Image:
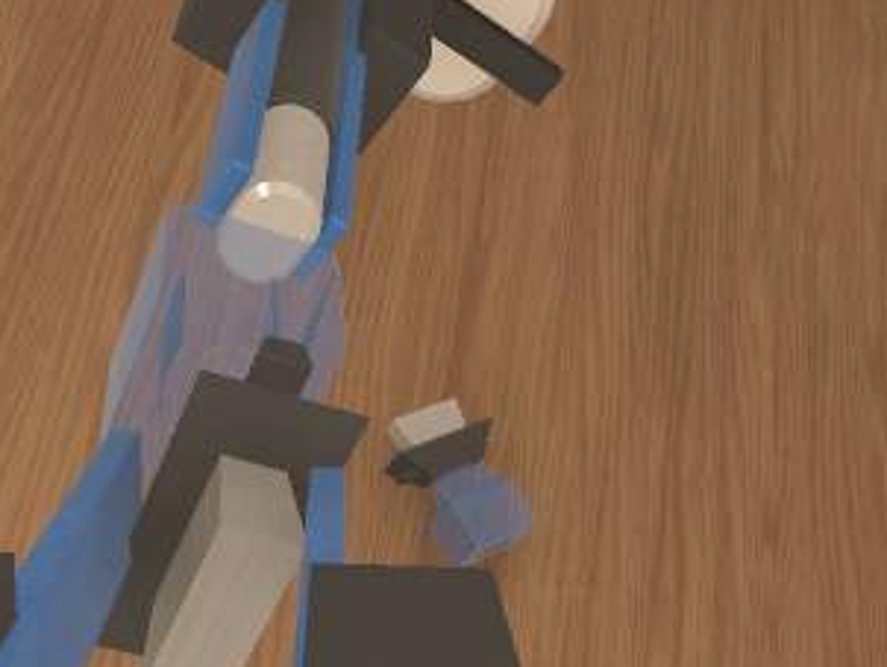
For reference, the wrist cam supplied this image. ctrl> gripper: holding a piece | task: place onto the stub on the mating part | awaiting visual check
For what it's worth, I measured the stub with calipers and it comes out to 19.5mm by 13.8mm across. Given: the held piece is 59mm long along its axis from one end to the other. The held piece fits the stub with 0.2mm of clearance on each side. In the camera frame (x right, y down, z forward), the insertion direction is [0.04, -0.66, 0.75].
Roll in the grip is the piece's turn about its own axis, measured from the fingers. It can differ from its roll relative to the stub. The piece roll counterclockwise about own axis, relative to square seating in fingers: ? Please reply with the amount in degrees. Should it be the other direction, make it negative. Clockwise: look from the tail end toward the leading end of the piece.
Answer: -21
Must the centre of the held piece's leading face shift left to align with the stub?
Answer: no
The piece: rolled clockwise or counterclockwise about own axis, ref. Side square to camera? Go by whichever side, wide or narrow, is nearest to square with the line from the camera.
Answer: clockwise
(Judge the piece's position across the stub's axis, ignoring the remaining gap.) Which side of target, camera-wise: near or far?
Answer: Near.
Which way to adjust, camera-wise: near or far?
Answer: Far.
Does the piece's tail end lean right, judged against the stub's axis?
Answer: yes
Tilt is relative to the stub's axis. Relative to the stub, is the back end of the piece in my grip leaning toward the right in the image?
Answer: Yes
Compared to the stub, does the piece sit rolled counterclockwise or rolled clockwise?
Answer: counterclockwise
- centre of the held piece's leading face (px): [220, 313]
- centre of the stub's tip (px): [267, 238]
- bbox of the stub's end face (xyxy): [225, 194, 310, 279]
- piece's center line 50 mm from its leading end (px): [217, 566]
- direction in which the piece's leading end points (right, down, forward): [-0.06, -0.67, 0.74]
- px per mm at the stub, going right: 6.3
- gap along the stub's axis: 29.0 mm
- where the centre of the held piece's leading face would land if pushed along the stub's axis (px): [240, 210]
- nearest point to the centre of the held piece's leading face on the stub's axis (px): [251, 342]
